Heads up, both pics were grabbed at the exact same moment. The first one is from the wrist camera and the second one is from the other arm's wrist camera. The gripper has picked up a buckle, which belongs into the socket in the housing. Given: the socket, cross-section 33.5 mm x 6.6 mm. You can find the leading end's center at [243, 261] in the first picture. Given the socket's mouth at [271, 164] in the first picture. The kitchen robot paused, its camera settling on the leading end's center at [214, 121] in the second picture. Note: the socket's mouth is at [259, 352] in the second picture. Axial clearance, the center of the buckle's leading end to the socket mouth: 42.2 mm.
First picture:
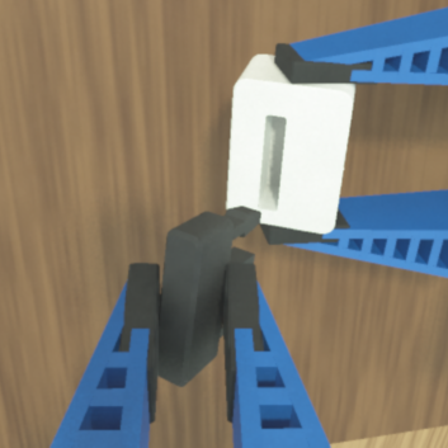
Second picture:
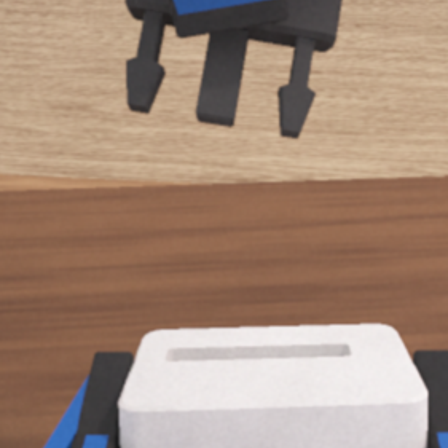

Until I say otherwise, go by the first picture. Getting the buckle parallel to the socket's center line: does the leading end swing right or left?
left
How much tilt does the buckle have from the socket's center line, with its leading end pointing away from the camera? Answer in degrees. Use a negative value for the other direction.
6
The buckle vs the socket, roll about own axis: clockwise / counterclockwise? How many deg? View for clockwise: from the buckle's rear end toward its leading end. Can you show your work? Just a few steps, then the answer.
Across its leading end, its midline runs from [233, 257] to [254, 264]
Matched to the socket, that would run from [233, 257] to [254, 264]
So it's rolled about 0°
Answer: 0°
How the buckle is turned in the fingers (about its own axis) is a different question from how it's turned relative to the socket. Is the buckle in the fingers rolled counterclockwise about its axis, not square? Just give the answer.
no
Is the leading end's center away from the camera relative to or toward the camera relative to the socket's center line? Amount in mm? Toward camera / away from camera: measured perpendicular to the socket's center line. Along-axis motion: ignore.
away, 6.8 mm
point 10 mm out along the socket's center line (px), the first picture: [266, 179]
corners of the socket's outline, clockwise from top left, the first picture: [265, 114], [287, 117], [277, 211], [257, 208]
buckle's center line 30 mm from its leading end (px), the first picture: [180, 307]
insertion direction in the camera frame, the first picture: [0.24, -0.41, 0.88]
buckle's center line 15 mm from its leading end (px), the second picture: [229, 39]
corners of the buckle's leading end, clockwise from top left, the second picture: [126, 103], [300, 132], [298, 139], [130, 111]
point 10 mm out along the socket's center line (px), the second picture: [258, 299]
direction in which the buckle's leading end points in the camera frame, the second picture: [-0.15, 0.98, -0.16]
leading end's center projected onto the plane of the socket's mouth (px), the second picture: [219, 354]
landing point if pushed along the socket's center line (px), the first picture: [271, 184]
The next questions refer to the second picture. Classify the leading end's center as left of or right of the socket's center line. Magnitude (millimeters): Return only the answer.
left, 7.1 mm
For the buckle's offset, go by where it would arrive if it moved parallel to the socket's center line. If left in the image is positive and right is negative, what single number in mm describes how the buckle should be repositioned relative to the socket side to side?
-7.1 mm
